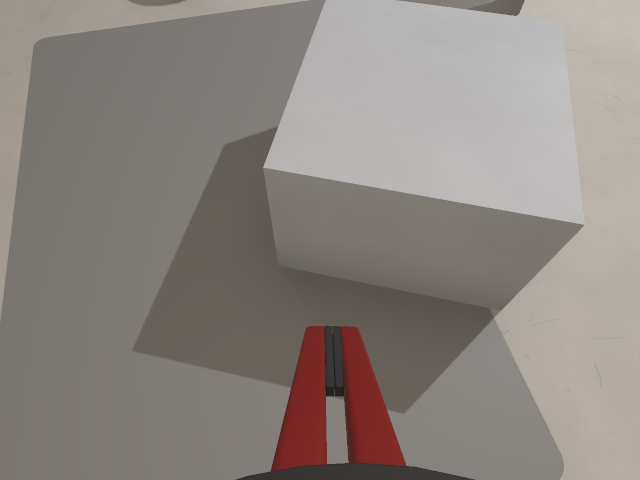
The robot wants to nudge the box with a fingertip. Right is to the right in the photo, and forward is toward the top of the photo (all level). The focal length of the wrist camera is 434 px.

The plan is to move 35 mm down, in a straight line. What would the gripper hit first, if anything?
Nothing

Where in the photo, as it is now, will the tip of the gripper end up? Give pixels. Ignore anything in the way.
[329, 359]
